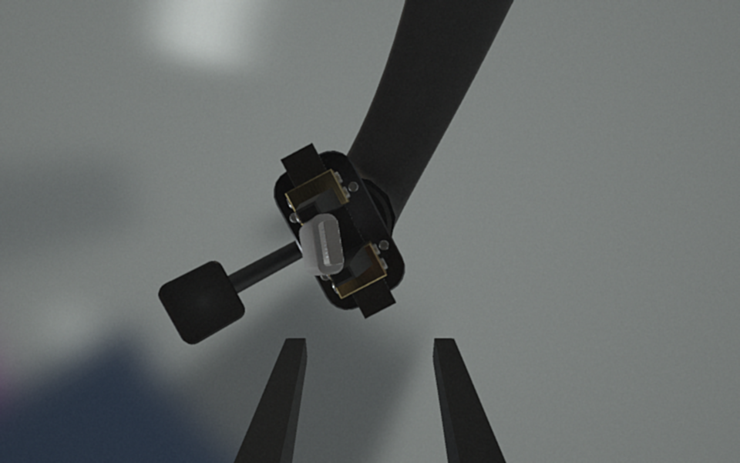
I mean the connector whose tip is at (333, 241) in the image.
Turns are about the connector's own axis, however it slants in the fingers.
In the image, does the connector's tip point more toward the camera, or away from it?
toward

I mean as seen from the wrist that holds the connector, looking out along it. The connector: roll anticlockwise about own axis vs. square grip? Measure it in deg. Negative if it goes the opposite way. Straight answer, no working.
20

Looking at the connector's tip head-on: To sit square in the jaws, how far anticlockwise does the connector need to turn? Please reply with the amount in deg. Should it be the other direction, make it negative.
20

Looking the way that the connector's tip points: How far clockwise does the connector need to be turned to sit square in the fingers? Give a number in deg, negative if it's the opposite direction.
20

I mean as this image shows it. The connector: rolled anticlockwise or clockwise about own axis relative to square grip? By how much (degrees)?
20 degrees clockwise
